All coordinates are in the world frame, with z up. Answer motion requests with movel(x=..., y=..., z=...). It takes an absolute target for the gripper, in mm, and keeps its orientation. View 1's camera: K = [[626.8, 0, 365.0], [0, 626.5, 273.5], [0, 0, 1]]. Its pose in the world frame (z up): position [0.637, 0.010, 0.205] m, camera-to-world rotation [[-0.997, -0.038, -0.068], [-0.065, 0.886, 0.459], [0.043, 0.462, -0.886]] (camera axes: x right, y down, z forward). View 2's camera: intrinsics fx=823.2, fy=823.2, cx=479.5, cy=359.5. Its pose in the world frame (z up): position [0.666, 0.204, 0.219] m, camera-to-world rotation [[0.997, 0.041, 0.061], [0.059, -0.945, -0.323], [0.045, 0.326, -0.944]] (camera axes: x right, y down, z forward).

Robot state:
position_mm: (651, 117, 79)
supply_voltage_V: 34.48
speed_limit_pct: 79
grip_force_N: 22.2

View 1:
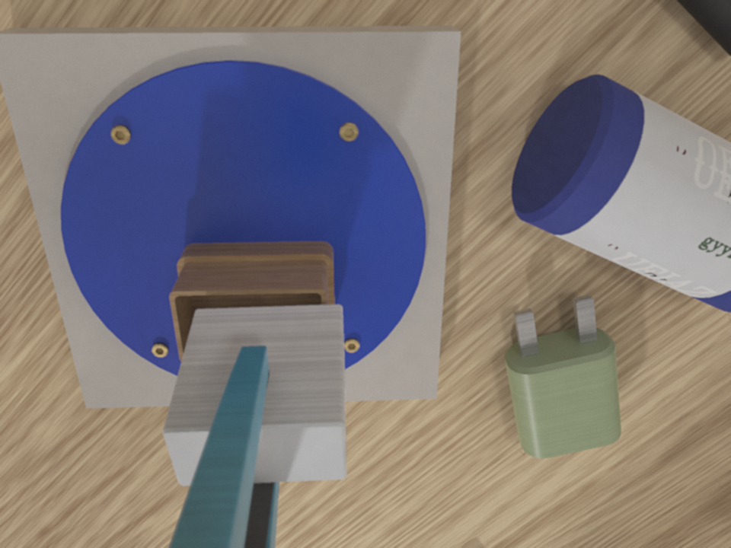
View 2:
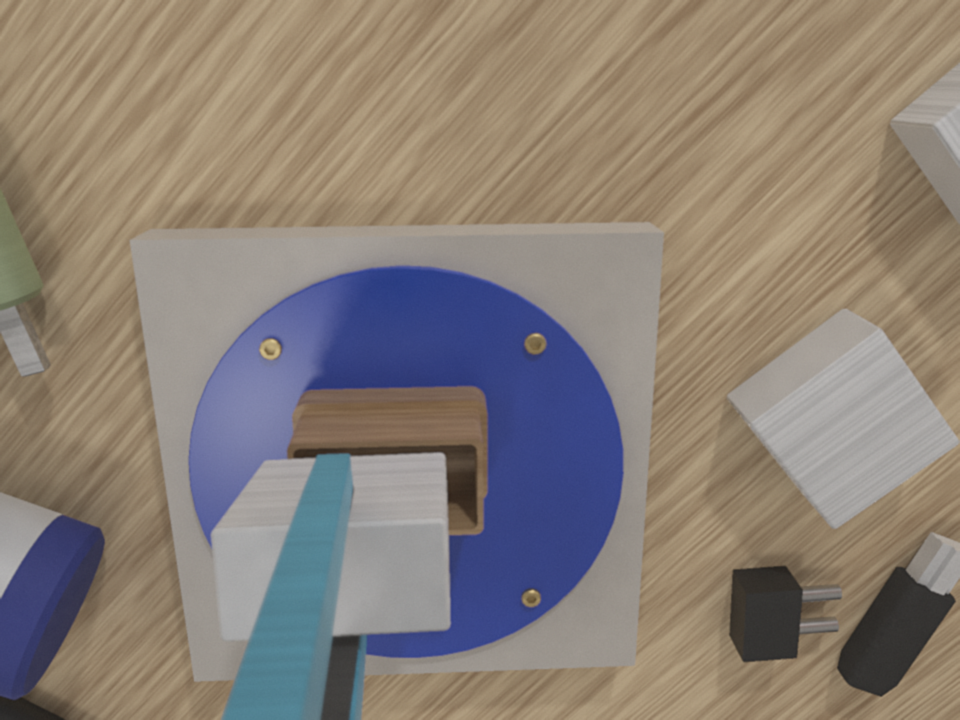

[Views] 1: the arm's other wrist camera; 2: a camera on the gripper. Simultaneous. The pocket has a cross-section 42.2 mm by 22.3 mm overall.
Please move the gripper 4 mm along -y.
movel(x=651, y=113, z=79)
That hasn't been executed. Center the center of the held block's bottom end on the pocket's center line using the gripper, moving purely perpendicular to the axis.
movel(x=658, y=118, z=79)
